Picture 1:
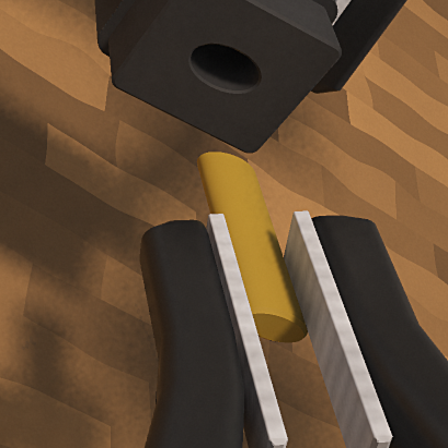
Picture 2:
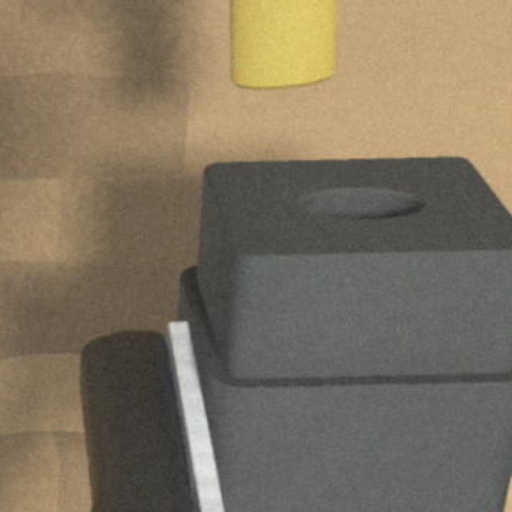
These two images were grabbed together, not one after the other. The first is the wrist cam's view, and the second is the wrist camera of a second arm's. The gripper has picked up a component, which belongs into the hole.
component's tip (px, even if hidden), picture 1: (225, 166)
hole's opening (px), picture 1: (225, 68)
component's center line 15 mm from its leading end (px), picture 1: (249, 243)
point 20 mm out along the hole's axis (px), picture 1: (245, 158)
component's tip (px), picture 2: (282, 81)
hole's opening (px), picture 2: (361, 202)
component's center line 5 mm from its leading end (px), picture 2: (283, 24)
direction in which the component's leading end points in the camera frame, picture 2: [0.11, 0.85, 0.52]
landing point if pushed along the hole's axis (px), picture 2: (275, 163)
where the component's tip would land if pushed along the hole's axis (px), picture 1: (219, 134)

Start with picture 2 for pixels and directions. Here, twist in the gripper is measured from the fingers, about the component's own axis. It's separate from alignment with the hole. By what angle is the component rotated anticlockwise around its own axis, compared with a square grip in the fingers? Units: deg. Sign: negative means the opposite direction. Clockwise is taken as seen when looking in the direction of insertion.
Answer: -30

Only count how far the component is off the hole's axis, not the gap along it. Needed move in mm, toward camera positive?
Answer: 7.1 mm

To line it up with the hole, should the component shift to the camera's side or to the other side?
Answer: the camera's side

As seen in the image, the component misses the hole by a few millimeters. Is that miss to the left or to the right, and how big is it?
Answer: To the left, 7.5 mm

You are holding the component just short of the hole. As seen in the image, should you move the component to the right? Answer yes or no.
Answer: Yes

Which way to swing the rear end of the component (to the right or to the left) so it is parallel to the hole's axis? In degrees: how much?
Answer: 4 deg right

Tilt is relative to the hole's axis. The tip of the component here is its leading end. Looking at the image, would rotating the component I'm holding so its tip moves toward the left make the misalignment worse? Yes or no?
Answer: No

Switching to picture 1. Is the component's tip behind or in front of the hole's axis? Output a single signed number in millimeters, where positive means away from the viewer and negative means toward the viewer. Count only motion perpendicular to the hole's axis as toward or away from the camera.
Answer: 10.0

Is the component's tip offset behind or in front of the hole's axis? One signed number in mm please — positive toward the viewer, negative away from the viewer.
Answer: -10.0
